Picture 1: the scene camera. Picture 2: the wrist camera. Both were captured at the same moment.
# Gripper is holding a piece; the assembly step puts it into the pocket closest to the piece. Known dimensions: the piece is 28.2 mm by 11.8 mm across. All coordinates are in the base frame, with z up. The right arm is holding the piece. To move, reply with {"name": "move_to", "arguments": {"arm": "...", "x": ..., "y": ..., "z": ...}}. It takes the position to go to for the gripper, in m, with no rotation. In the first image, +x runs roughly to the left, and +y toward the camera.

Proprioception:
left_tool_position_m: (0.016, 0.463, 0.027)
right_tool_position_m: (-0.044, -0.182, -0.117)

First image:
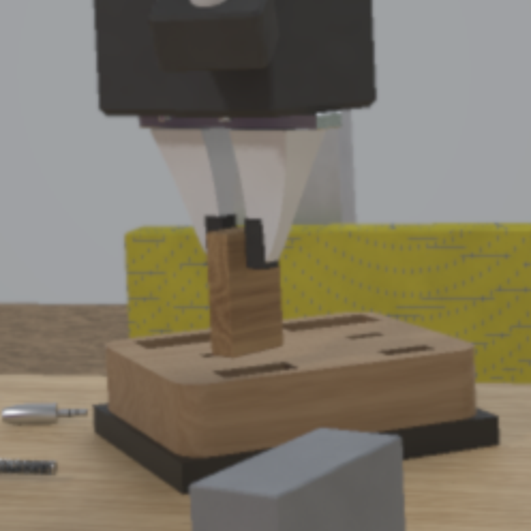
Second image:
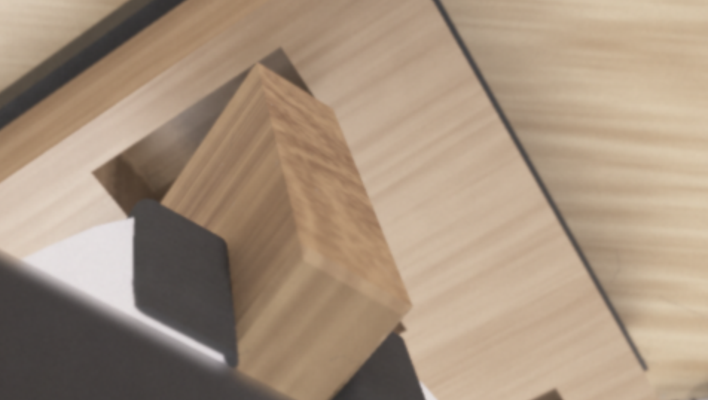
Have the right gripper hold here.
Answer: {"name": "move_to", "arguments": {"arm": "right", "x": -0.044, "y": -0.182, "z": -0.117}}
